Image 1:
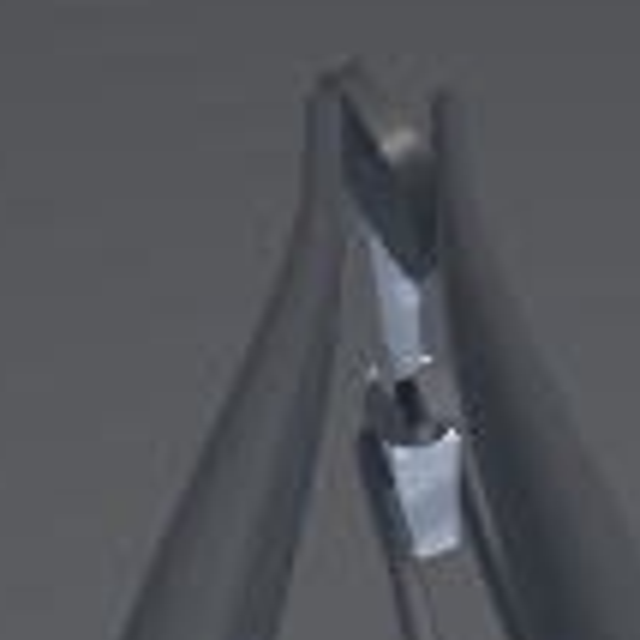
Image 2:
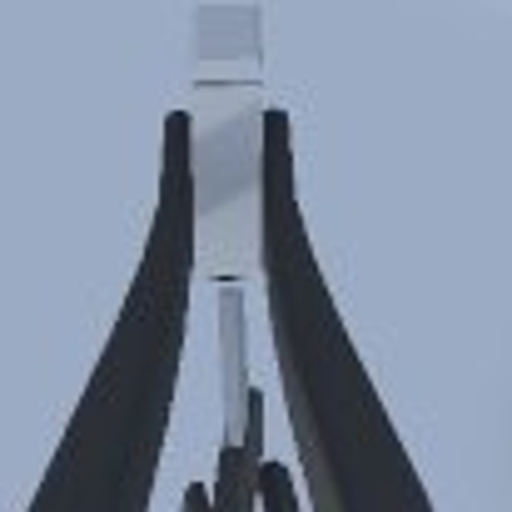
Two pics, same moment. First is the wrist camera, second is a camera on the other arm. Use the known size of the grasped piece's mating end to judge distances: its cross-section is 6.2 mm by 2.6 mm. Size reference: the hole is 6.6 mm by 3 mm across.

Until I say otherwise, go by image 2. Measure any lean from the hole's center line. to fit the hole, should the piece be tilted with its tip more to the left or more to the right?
right
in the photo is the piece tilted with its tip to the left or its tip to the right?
left
